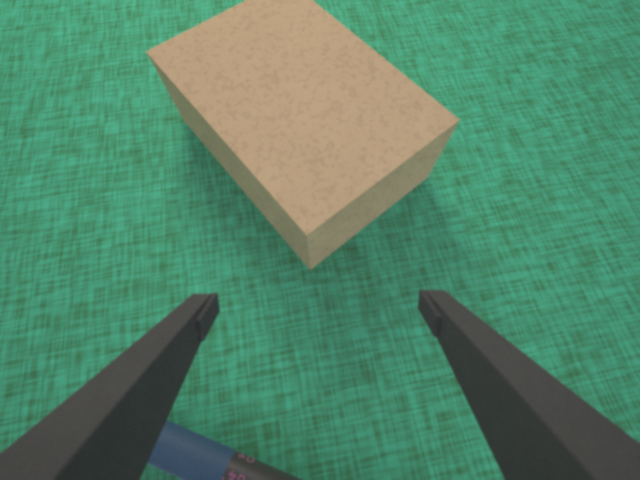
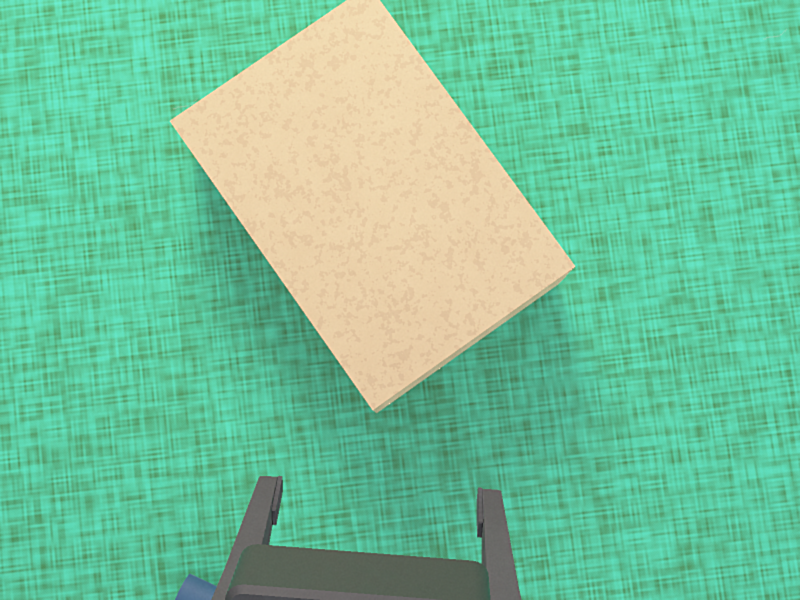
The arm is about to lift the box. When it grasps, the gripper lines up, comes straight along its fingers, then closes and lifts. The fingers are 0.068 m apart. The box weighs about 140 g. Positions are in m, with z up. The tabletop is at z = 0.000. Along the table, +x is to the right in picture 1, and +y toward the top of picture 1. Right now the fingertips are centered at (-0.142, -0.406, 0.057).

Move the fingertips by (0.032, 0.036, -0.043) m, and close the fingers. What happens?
A finger hits the box on the way in.

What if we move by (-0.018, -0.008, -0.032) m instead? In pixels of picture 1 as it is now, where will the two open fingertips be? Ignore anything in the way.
(195, 335) and (356, 332)

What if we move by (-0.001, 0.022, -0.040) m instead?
(245, 270) and (386, 268)

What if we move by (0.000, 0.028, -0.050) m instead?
(253, 266) and (385, 264)

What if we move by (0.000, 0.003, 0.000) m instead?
(220, 293) and (417, 290)

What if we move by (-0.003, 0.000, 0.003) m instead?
(206, 300) and (410, 296)

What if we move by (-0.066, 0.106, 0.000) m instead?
(102, 71) and (250, 69)
